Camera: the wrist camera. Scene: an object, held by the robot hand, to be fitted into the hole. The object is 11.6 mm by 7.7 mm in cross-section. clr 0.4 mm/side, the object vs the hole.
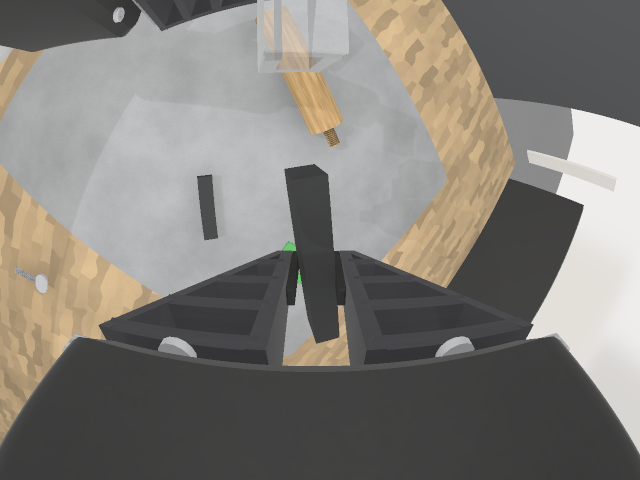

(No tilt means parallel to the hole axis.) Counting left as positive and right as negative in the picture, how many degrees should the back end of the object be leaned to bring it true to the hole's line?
4°
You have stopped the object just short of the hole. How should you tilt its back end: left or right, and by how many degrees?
Left, 4°
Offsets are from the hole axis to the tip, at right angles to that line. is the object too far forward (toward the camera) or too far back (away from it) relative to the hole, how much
too far forward, 2 mm
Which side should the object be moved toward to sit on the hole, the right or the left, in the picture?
left
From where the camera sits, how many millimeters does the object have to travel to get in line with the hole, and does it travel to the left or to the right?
1 mm, to the left
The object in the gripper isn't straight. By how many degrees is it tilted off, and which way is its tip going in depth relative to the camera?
3°, tip toward the camera
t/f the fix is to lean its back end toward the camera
true
